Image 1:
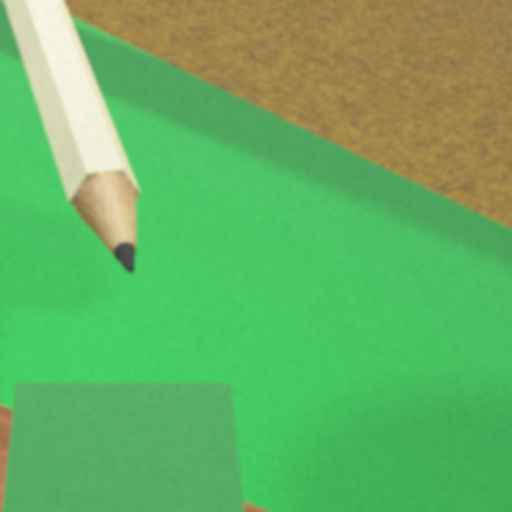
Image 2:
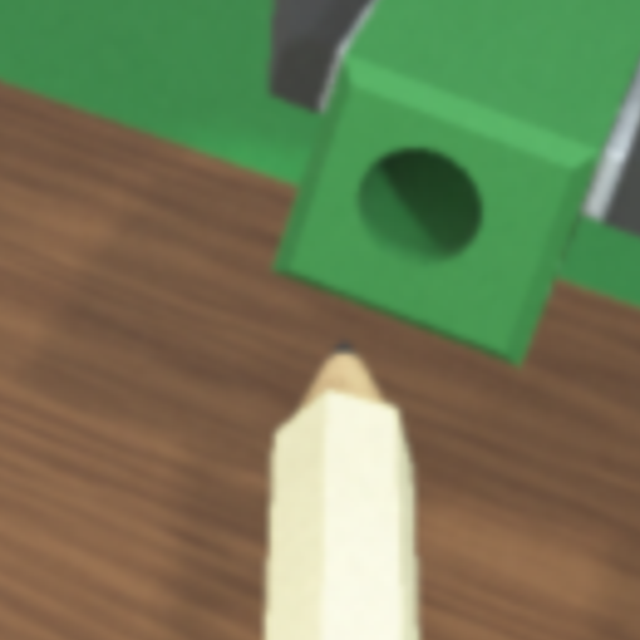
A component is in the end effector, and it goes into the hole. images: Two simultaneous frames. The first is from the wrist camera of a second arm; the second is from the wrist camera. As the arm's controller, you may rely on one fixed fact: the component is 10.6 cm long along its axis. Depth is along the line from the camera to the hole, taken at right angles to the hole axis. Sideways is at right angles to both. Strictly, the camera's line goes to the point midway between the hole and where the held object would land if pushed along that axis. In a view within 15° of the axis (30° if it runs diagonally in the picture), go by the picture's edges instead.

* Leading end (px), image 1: [131, 270]
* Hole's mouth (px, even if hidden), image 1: [133, 447]
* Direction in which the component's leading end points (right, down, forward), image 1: [0.22, 0.42, -0.88]
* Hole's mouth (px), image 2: [419, 206]
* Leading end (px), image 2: [344, 347]
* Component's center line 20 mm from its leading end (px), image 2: [343, 490]
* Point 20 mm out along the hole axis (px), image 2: [361, 318]
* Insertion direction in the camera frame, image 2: [0.23, -0.37, 0.90]
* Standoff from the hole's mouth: 28.2 mm
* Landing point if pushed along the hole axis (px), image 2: [428, 185]
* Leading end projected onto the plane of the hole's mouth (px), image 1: [132, 432]

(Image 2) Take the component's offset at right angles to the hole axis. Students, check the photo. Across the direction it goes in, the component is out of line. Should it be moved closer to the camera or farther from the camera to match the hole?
Farther

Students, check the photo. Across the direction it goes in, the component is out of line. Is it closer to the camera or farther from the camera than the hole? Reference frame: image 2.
Closer

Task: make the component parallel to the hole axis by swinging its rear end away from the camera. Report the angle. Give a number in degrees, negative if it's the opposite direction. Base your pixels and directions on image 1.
4
